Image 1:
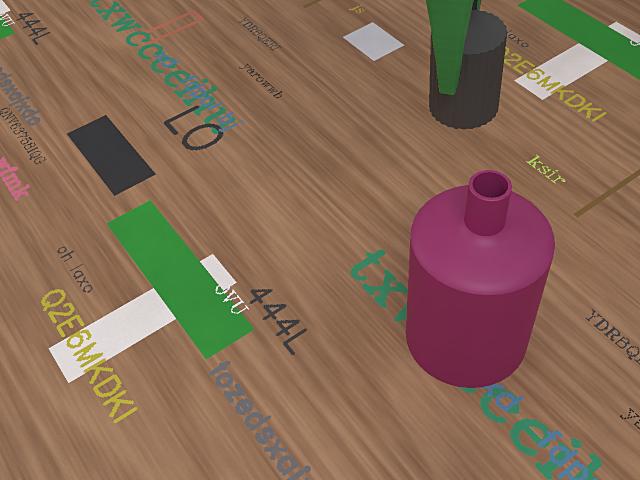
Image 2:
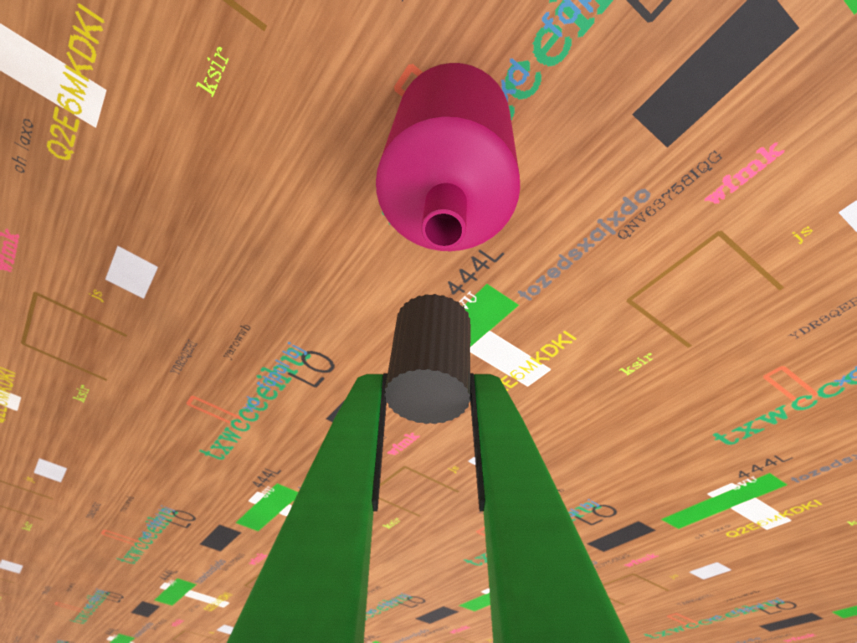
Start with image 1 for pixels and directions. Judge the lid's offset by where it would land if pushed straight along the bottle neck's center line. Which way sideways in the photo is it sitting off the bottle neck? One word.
left

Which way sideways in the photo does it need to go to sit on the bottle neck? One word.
right

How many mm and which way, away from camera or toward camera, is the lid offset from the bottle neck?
2.1 mm away from the camera.

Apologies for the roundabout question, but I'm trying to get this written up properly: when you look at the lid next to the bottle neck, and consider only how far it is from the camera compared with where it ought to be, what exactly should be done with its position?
Move it closer to the camera

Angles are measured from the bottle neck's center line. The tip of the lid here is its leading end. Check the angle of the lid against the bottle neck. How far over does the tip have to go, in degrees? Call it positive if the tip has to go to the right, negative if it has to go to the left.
-2°

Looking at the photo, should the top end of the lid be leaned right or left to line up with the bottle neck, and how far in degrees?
Right, 2°
